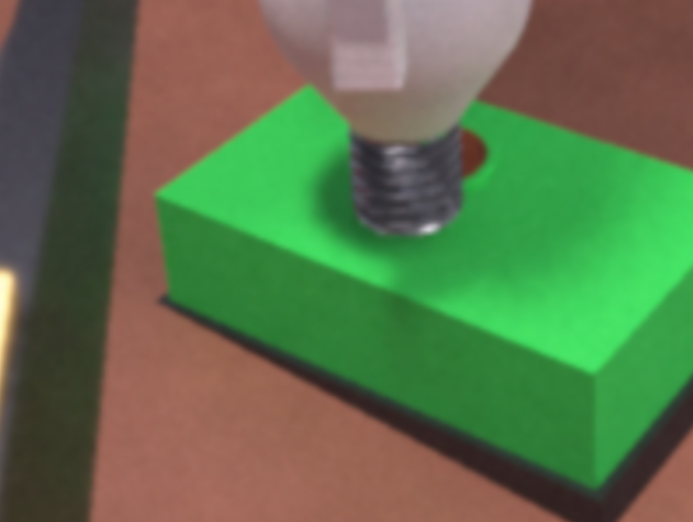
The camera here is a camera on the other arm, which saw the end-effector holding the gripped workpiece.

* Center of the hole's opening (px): (432, 154)
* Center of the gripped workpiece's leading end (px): (408, 206)
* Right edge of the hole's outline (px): (488, 150)
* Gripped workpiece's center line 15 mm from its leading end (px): (403, 121)
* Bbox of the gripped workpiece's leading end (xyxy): [357, 177, 459, 237]
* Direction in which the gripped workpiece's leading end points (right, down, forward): [0.03, 0.89, 0.45]
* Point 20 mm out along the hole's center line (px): (425, 44)
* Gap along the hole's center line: 1.3 mm
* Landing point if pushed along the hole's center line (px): (409, 213)
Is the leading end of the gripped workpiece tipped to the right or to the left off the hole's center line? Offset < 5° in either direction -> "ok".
ok
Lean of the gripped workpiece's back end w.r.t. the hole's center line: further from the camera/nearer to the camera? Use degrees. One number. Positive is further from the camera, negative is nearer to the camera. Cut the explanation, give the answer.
0
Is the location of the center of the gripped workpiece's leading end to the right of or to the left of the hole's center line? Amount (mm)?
Left, 4.2 mm
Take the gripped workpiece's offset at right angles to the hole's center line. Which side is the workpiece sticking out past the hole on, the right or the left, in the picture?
left
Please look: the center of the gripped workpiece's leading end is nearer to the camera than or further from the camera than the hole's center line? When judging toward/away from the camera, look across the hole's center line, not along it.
Nearer
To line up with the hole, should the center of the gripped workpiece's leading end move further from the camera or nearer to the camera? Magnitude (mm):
Further, 15.6 mm
